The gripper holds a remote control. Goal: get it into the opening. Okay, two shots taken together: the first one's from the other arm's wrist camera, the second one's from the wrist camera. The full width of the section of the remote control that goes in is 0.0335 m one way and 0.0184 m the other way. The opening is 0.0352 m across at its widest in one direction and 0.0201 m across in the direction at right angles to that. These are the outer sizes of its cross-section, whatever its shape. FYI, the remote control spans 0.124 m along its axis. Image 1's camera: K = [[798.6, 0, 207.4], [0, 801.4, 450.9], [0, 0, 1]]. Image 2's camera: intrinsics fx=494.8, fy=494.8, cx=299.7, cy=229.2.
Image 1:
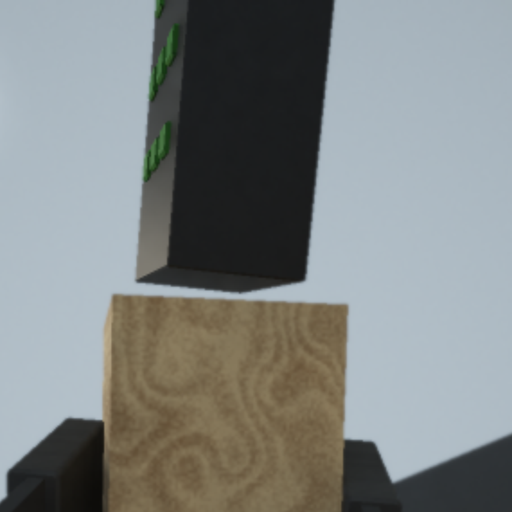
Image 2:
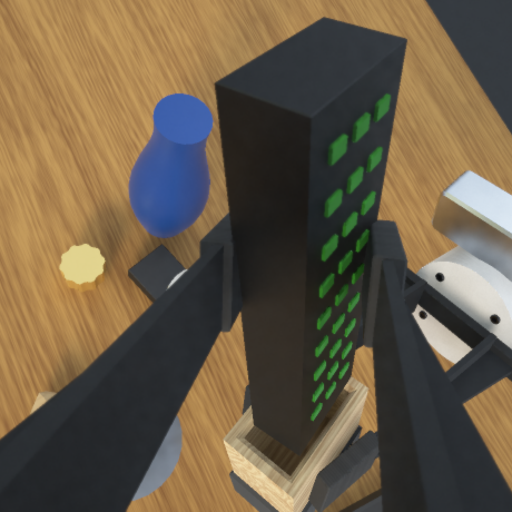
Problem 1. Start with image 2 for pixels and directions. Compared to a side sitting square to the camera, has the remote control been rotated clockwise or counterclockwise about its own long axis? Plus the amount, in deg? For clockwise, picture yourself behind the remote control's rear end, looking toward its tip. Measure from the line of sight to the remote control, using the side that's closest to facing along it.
30.8° clockwise
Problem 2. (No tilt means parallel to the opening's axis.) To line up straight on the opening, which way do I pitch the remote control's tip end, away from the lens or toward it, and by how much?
Away from the lens, 5.5°
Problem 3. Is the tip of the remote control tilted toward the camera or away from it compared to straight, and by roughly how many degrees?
Toward the camera, 5.5°
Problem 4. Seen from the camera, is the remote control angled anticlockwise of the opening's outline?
Yes
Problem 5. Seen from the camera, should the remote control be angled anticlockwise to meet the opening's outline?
No
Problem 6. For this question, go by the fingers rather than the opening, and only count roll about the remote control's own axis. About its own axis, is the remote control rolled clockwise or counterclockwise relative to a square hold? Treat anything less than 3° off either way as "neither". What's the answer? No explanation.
Clockwise
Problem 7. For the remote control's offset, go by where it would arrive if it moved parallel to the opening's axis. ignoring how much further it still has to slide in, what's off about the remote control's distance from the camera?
it's too far
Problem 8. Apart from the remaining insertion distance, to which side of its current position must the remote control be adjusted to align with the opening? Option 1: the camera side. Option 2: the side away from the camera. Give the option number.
1
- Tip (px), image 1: [210, 282]
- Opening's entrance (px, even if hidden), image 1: [206, 317]
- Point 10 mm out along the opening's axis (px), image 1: [207, 251]
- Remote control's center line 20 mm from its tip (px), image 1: [222, 142]
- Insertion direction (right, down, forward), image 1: [-0.02, 1.00, 0.06]
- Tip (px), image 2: [304, 400]
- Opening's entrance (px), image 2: [298, 412]
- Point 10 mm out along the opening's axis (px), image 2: [298, 401]
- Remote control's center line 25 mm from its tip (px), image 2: [305, 361]
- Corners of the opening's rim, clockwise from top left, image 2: [305, 359], [350, 390], [290, 475], [243, 436]
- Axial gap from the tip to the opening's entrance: 4.8 mm
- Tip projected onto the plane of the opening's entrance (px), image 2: [304, 405]
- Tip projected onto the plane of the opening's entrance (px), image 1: [209, 315]
